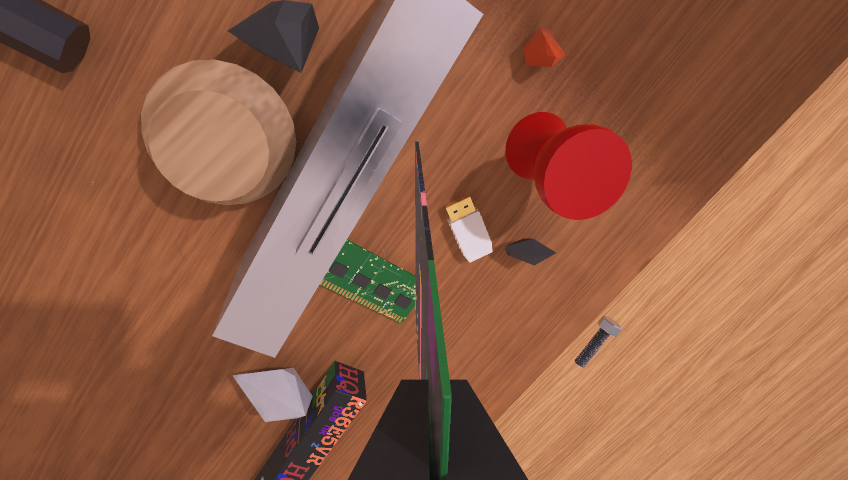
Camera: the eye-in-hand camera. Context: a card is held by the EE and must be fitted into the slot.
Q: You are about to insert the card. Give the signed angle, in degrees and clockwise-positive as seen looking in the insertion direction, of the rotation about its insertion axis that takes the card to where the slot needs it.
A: +33°
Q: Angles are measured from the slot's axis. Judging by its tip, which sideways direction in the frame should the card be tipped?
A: Left
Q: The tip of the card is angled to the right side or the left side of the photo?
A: It is angled to the right side.
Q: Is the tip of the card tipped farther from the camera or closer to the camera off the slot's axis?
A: Closer
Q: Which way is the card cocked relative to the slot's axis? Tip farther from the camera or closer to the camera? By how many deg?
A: Closer, 2°
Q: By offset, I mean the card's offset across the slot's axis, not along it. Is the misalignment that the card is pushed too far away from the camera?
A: Yes
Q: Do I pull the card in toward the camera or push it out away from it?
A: Pull it in toward the camera, 3.9 mm.
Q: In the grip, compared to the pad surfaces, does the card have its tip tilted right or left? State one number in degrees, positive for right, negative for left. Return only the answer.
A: -3
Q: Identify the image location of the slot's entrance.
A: (346,192)
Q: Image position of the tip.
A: (416,232)
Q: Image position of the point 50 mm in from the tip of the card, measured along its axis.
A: (425,351)
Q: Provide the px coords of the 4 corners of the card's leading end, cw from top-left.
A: (415,146), (418,146), (418,304), (415,304)
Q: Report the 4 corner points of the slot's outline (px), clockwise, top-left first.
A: (381,128), (385,130), (313,251), (310,250)
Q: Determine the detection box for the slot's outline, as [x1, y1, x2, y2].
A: [310, 128, 385, 251]
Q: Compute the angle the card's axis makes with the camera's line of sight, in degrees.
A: 28°
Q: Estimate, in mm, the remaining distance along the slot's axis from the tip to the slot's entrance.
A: 38.3 mm
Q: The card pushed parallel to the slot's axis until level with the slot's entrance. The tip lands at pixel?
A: (399,190)
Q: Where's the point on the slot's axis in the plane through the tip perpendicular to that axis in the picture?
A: (350,237)
